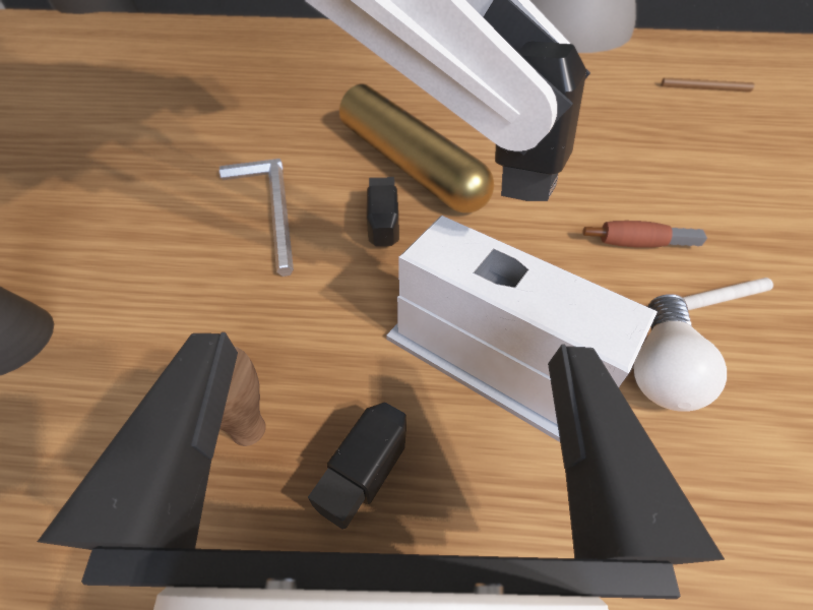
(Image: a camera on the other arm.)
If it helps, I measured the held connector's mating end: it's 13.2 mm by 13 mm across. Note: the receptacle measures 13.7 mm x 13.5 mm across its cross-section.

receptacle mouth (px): (502, 269)
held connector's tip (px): (529, 189)
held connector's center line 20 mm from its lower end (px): (537, 123)
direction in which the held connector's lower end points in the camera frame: [0.10, 0.68, 0.73]
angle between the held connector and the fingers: 55 degrees
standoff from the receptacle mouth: 25 mm
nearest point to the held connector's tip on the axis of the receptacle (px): (517, 208)
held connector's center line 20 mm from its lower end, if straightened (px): (546, 125)
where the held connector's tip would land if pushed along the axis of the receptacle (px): (514, 250)
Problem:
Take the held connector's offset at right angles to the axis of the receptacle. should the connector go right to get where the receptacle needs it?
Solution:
no
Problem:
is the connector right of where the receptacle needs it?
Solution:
yes
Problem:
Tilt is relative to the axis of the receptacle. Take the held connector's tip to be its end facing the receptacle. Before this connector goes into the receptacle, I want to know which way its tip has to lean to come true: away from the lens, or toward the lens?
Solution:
Away from the lens
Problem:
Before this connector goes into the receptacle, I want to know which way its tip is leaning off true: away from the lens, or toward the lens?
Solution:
Toward the lens
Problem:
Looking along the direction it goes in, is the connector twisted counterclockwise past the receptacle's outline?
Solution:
Yes.
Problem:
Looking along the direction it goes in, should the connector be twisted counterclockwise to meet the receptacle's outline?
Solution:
No.
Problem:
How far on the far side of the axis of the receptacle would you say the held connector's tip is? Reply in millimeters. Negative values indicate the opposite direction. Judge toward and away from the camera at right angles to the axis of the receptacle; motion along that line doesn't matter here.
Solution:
10
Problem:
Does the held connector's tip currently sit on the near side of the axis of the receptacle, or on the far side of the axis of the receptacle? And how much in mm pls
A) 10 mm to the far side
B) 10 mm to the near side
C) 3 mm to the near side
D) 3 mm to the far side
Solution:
A
